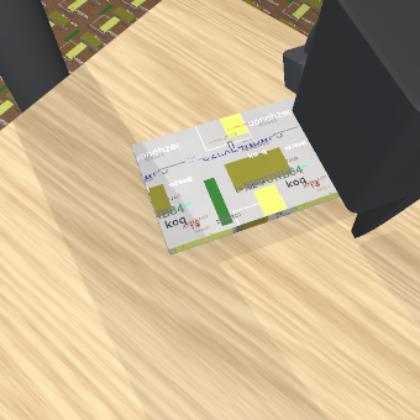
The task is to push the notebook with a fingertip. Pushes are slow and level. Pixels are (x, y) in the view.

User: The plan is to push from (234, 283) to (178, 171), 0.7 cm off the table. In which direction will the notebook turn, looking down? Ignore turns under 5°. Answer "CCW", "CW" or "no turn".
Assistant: CW
